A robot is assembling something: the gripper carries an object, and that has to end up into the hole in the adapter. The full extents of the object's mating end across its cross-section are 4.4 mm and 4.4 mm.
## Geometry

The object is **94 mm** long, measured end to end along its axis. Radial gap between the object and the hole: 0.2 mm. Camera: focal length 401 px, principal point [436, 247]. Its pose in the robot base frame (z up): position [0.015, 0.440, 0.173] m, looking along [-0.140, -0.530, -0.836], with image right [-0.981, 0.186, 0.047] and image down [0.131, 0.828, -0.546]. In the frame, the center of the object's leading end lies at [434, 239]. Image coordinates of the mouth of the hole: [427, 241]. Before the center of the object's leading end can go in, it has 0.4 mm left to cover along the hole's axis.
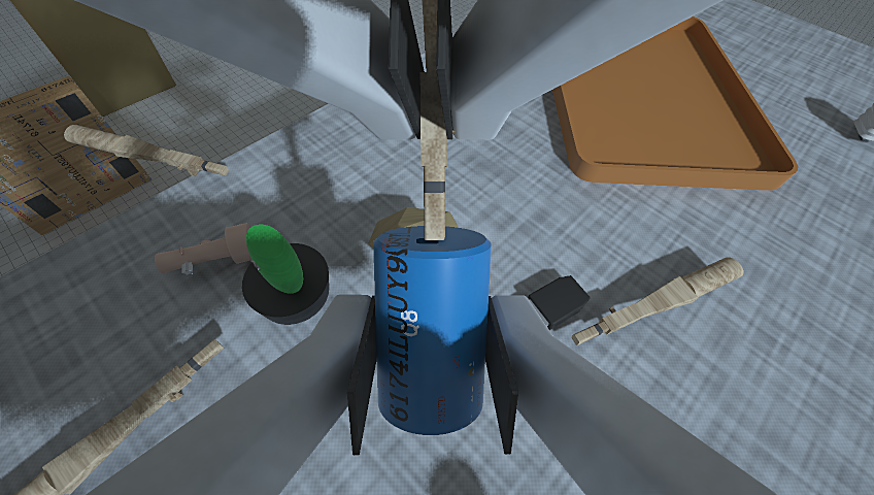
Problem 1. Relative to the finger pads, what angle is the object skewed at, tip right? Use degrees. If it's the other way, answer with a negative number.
1
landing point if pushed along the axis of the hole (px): [434, 240]
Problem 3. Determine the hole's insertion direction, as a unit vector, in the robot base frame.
[0.10, 0.66, -0.75]
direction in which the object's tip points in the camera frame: [0.00, 0.99, 0.16]
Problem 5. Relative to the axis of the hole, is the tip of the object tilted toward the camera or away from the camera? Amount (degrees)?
6° toward
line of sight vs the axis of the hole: 76°
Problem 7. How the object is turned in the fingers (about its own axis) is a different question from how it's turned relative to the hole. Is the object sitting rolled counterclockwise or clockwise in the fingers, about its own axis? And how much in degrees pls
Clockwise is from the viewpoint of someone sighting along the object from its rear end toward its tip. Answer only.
0°
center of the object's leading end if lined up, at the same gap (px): [427, 239]
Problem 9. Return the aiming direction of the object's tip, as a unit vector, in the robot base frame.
[0.10, 0.73, -0.67]
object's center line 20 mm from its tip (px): [434, 144]
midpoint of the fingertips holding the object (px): [435, 106]
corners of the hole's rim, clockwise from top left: [416, 238], [438, 238], [438, 243], [416, 243]
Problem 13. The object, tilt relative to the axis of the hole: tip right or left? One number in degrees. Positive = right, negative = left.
1
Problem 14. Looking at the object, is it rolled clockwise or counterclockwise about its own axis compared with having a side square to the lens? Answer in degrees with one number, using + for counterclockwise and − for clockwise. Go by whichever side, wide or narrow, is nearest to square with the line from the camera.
-5
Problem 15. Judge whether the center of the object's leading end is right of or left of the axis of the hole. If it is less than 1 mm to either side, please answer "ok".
right
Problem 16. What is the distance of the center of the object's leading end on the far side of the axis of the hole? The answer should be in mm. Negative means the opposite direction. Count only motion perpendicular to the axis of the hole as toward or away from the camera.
0.3
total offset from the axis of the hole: 1.6 mm
